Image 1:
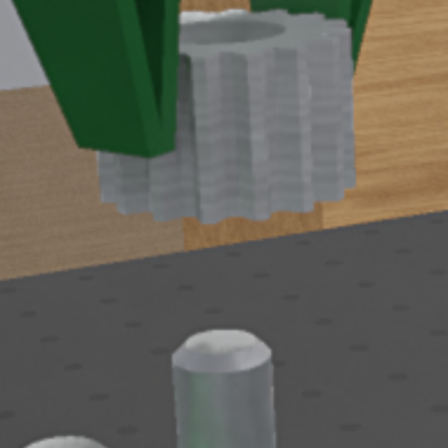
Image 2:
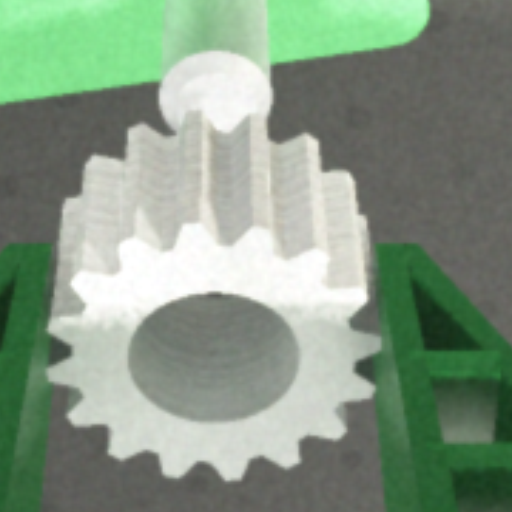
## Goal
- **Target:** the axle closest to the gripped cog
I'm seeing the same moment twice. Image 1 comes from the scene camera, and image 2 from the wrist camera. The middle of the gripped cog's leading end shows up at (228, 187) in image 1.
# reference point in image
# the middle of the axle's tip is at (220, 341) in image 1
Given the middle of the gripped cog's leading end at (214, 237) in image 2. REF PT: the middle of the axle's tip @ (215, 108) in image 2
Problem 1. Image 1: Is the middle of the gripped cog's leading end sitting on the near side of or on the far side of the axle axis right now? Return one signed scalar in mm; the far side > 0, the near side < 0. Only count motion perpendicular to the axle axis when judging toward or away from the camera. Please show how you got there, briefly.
Image 1: leading end at (228, 187), axle at (220, 341)
Image 2: leading end at (214, 237), axle at (215, 108)
Let g be the gap along the axis, d the offset away from image 1's camera, and s the offset to the right in image 1
s ≈ 2.2 mm
In image 1 it looks 20.0 mm out along the axis: 0.94 g + 0.34 d = 20.0
In image 2 it looks -0.1 mm across the axis (right is positive): 0.78 d + 0.63 s = -0.1
Solving: g = 22.0 mm, d = -1.9 mm
Final answer: -1.9

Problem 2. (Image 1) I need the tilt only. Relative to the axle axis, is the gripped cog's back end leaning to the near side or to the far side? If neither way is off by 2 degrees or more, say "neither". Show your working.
If it were straight, the gripped cog would be seen about 75° from end-on
It's seen about 75° from end-on
Its back end leans 75 - 75 = 0°
Final answer: neither

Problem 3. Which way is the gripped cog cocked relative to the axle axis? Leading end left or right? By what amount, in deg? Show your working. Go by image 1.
Leading end at (228, 187)
20 mm back along its center line: (219, 33)
If it were straight, that would be at (219, 33)
The difference has a component of 0.0 px right
At about 7.96 px/mm, that's 0.0 / 7.96 = 0.0 mm
Its back end leans asin(0.0 / 20) = 0° that way
Final answer: 0 degrees
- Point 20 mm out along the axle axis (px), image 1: (212, 199)
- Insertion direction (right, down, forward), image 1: [0.03, 0.94, 0.34]
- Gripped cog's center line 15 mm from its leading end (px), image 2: (213, 325)
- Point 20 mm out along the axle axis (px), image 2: (215, 204)
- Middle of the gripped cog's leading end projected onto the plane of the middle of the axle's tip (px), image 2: (214, 128)
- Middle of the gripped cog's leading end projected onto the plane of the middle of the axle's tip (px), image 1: (237, 345)
